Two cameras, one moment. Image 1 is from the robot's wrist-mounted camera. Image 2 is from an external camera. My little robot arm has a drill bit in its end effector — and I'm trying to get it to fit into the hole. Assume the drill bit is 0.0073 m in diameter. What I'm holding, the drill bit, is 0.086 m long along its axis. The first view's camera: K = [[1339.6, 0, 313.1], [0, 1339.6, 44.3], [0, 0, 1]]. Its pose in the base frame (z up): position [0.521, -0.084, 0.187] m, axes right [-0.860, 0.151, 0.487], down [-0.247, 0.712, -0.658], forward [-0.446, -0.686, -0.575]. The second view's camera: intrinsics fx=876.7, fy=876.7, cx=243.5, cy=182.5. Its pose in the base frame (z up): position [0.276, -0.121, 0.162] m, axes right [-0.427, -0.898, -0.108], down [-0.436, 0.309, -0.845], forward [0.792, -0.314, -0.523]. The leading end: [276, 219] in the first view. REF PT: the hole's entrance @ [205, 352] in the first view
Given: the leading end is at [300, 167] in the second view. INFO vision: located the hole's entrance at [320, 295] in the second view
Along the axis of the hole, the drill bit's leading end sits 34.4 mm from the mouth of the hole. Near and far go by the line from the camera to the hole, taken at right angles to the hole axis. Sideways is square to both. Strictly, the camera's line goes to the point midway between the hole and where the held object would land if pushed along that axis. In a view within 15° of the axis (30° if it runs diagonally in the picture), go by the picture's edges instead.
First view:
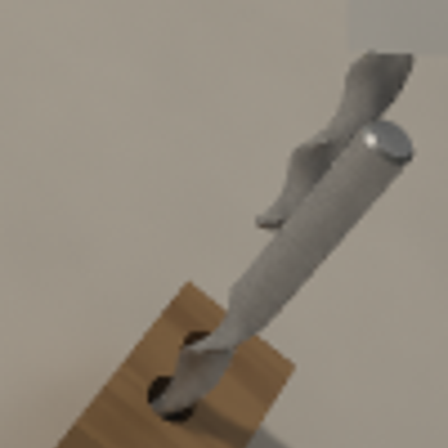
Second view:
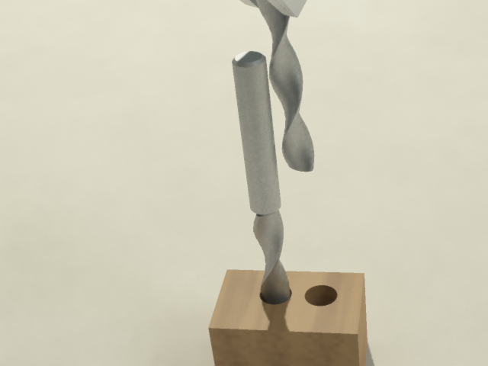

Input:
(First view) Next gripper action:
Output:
Swing the drill bit's top 3° right and 4° farther from the camera, pivoting on its leading end. Shift the drill bit 4.5 mm right and 3.3 mm farther from the camera. Then guide it straight in.

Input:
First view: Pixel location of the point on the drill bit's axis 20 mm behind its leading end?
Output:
[336, 134]

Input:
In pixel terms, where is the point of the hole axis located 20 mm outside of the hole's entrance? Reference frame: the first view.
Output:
[263, 283]

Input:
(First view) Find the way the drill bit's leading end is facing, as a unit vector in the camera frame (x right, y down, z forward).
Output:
[-0.42, 0.65, 0.63]

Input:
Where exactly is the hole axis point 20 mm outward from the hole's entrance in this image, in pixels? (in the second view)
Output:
[315, 229]

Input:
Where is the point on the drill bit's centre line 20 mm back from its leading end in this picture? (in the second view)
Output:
[287, 88]

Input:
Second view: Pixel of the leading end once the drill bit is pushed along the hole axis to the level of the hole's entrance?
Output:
[310, 283]

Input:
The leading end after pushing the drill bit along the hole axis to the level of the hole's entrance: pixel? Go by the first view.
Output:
[173, 346]
